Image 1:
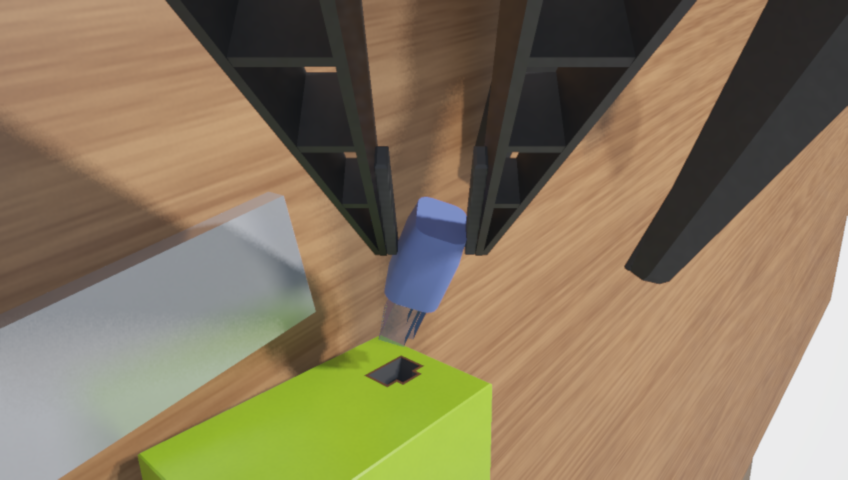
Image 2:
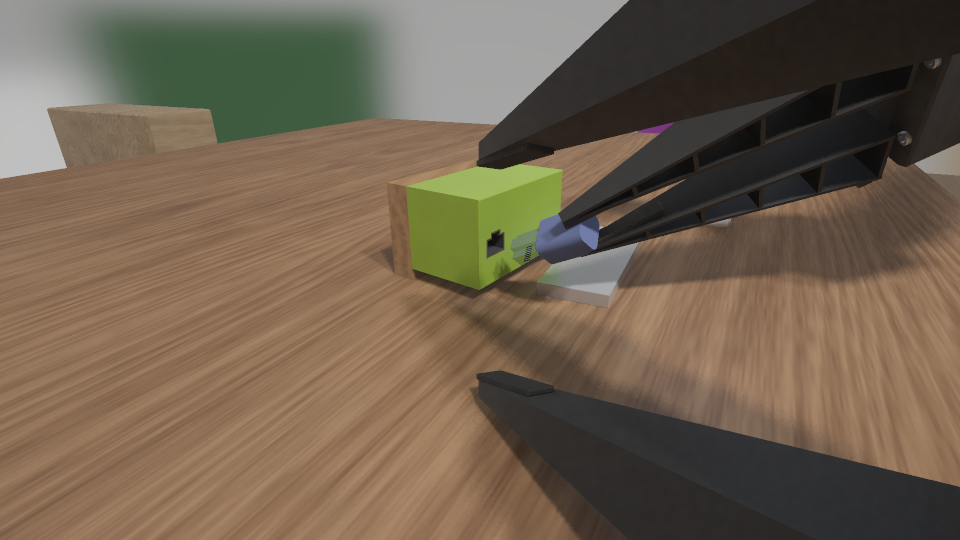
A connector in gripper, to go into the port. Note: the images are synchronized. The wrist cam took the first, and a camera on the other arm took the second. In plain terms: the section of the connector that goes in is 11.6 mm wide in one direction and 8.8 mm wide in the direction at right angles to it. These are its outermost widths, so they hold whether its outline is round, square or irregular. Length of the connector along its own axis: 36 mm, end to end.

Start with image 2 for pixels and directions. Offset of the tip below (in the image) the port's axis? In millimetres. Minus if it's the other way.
0.1

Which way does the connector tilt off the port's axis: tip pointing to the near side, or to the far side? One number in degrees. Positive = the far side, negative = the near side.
13

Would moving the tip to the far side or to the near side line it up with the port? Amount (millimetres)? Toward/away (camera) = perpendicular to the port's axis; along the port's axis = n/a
far side, 0.1 mm

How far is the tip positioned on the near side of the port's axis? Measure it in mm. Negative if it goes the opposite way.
0.1

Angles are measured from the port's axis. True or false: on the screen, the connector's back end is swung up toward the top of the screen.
True

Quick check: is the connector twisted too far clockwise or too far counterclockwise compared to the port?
counterclockwise

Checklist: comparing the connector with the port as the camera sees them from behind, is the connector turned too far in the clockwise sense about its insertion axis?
No
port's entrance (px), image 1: [394, 370]
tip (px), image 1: [393, 327]
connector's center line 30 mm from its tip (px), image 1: [433, 239]
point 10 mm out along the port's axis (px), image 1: [393, 336]
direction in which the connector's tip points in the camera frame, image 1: [-0.34, 0.75, 0.56]
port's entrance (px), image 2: [495, 244]
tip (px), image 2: [519, 251]
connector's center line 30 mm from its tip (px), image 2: [577, 232]
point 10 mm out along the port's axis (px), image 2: [514, 249]
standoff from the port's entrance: 12.5 mm
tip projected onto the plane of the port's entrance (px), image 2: [495, 245]
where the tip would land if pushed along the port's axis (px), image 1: [394, 370]

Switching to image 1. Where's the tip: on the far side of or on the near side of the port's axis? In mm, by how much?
far side, 0.1 mm
